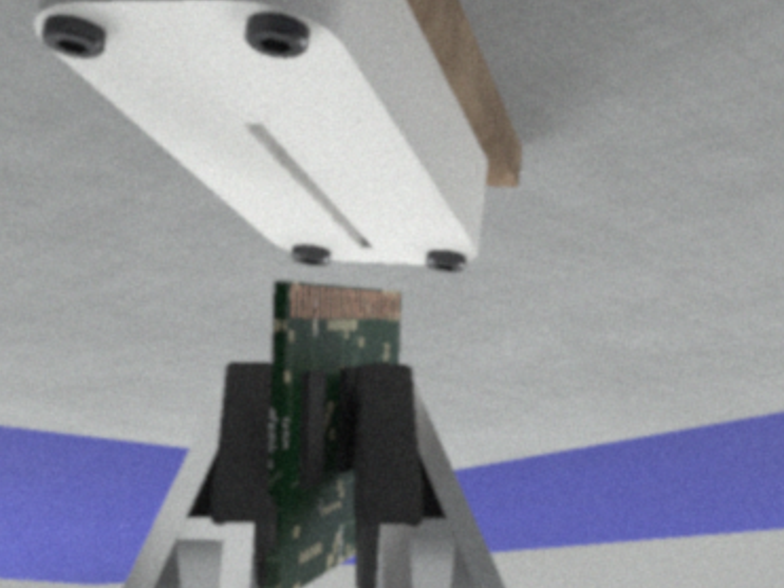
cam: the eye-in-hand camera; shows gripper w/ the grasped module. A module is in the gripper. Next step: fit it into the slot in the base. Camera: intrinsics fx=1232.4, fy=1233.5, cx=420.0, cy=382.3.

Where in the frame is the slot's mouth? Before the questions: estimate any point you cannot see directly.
(317, 194)
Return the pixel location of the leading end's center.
(347, 286)
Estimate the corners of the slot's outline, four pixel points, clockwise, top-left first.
(245, 125), (260, 125), (372, 248), (360, 247)
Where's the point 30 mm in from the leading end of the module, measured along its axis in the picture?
(340, 522)
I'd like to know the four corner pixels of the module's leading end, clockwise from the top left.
(274, 279), (289, 280), (401, 290), (390, 290)
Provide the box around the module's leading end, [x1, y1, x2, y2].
[274, 279, 401, 290]
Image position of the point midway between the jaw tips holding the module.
(319, 406)
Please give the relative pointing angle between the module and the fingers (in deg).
52 deg
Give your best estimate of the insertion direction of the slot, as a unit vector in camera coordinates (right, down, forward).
[0.12, -0.98, 0.18]
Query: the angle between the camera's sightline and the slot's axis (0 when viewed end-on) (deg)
72 deg
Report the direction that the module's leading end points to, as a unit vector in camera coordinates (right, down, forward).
[0.03, -1.00, -0.06]
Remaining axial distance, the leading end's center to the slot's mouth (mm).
15 mm
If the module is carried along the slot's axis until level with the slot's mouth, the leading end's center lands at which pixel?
(362, 170)
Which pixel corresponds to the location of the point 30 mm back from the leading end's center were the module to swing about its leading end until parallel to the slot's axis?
(316, 524)
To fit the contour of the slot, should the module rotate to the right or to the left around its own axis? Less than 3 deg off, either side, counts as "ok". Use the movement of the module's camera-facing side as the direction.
ok
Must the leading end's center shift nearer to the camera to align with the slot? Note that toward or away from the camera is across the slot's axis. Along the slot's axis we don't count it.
No
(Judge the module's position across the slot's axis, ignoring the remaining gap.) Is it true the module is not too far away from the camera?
Yes
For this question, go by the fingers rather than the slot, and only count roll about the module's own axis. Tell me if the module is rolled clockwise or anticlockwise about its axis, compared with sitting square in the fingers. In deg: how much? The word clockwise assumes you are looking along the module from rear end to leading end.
Anticlockwise, 19 deg
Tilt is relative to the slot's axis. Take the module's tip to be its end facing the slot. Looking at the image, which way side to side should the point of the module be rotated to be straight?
Right
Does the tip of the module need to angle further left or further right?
Further right
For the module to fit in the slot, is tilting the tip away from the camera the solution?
Yes
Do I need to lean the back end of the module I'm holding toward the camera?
Yes.
